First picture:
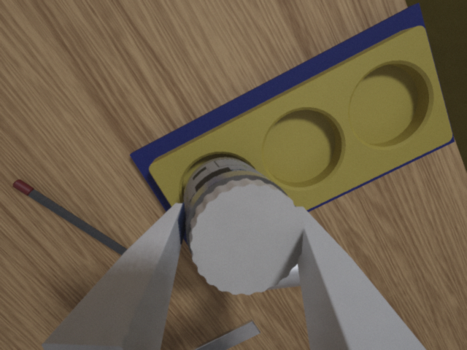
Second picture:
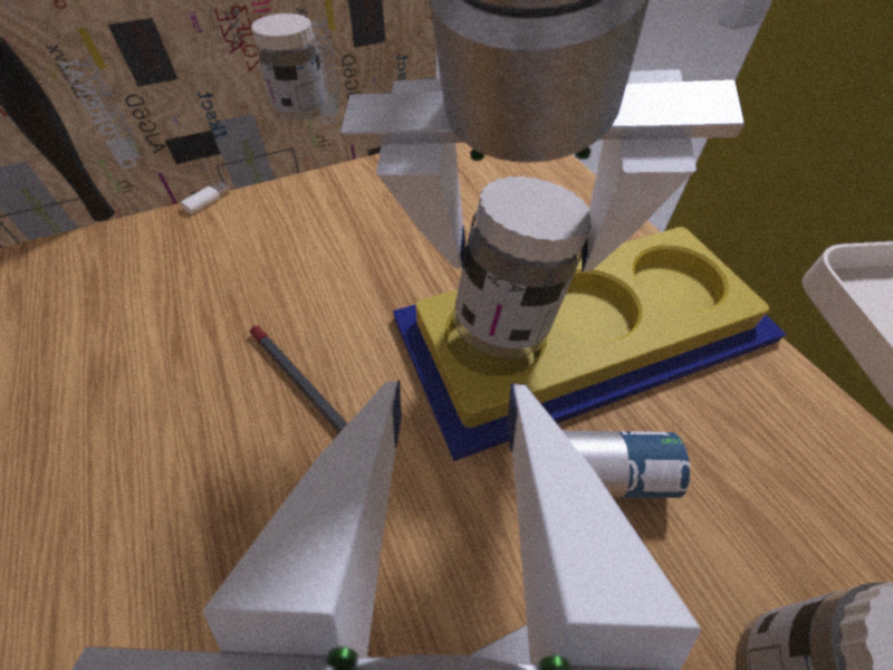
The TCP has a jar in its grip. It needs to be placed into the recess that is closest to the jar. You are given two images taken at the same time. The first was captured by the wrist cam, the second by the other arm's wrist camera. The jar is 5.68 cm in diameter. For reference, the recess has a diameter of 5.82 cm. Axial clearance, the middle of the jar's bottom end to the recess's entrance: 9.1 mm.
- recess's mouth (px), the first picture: (220, 192)
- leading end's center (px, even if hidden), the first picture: (223, 196)
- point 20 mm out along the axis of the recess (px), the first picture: (221, 202)
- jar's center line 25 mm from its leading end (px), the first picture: (229, 206)
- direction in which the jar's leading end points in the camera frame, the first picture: [-0.18, -0.19, 0.96]
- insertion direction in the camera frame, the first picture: [-0.07, -0.30, 0.95]
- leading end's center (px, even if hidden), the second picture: (500, 323)
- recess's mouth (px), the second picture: (495, 333)
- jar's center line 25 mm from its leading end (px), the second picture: (509, 291)
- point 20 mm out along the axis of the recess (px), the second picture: (498, 311)
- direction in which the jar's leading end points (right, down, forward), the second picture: [-0.13, 0.68, 0.72]
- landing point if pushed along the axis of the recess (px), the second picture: (498, 332)
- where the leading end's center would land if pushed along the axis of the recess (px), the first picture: (223, 191)
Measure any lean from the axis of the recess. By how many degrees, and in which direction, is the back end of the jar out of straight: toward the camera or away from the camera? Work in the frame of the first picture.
6°, toward the camera
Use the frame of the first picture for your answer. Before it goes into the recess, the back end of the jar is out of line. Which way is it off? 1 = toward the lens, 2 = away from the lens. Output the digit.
1
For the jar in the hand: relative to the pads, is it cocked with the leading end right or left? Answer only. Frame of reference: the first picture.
left
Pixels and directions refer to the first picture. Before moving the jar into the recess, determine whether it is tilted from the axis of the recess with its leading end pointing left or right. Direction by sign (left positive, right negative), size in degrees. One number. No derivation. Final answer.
7
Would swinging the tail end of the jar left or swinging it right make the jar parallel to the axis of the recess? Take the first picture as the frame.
left
